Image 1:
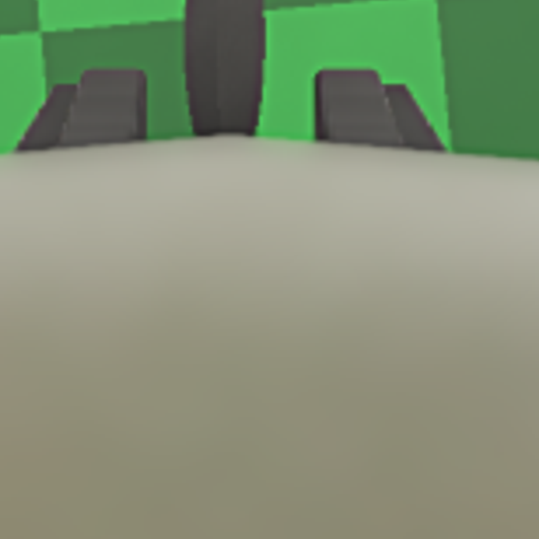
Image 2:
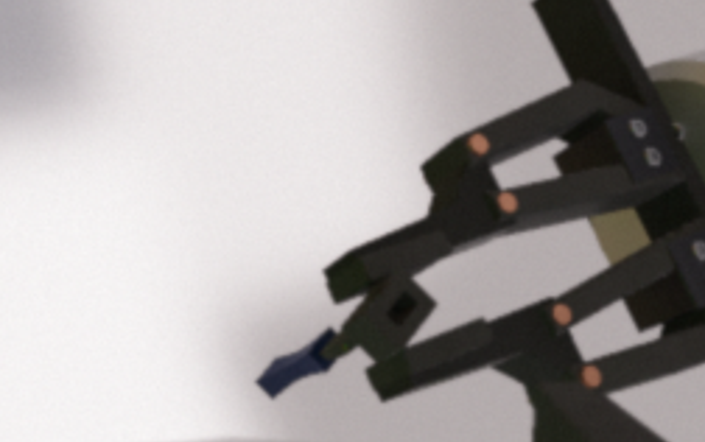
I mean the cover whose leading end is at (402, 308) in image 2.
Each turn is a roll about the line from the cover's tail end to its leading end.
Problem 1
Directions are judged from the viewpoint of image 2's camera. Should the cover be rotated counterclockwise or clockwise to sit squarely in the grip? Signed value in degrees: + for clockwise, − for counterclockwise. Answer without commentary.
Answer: 26
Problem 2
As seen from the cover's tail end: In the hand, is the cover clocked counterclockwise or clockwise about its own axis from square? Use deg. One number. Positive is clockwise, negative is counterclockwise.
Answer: 26
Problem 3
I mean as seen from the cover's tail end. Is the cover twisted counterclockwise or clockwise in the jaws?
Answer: clockwise
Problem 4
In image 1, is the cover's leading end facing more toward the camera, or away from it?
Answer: away
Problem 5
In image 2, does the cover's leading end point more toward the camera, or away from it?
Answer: toward
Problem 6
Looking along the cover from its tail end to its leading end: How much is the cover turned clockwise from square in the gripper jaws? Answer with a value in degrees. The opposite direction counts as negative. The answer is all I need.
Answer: 26
